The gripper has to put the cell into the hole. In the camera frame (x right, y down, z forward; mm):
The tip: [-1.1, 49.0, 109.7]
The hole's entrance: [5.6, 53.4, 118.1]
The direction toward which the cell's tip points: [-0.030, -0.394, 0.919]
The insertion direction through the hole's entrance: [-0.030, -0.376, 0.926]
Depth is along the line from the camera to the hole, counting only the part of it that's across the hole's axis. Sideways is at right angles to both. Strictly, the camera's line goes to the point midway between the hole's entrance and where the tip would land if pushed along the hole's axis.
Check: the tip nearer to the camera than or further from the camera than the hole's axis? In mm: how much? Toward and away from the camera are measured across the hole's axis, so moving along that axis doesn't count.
Nearer, 7.6 mm

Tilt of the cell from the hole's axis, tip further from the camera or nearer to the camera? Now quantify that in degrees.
Nearer, 1°

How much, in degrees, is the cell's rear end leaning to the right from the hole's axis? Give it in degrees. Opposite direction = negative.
0

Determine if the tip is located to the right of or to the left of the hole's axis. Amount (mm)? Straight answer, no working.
Left, 6.4 mm
